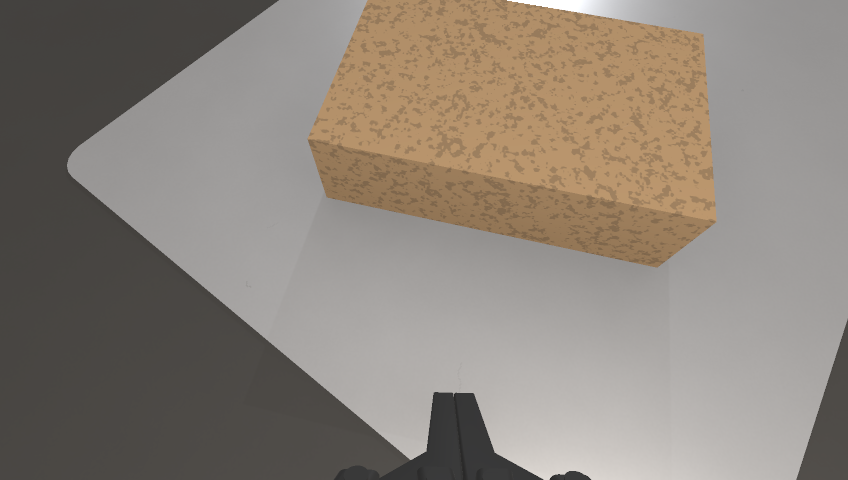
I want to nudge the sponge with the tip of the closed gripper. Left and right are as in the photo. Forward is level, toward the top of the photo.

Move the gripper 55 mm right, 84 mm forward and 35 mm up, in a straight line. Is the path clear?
No.

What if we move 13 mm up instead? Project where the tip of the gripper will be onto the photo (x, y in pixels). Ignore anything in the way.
[457, 408]

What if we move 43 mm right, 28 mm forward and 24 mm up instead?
[635, 279]
